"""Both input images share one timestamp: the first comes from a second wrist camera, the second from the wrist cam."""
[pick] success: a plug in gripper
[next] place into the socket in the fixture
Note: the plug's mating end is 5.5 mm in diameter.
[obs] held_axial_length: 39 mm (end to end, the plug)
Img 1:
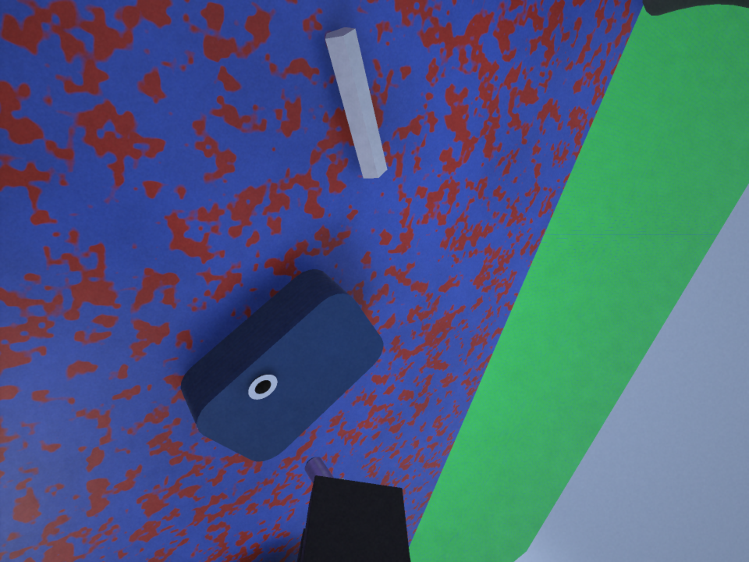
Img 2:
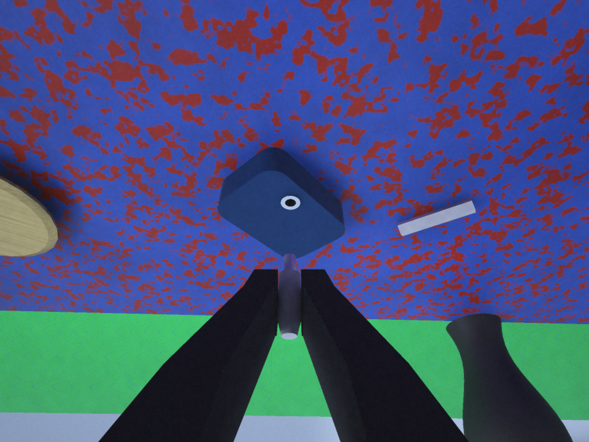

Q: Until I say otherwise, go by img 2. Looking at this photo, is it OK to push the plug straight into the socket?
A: Yes. It's lined up and straight, so push it straight in.
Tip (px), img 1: (311, 462)
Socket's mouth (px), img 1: (263, 387)
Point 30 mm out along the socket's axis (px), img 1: (303, 450)
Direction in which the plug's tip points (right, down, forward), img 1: [-0.58, -0.46, 0.67]
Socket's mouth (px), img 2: (290, 202)
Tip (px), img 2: (289, 255)
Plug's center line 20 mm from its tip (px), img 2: (289, 293)
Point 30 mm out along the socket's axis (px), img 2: (290, 247)
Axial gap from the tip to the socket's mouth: 34.8 mm
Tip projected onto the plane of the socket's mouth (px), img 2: (290, 202)
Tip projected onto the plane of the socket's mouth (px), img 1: (263, 387)
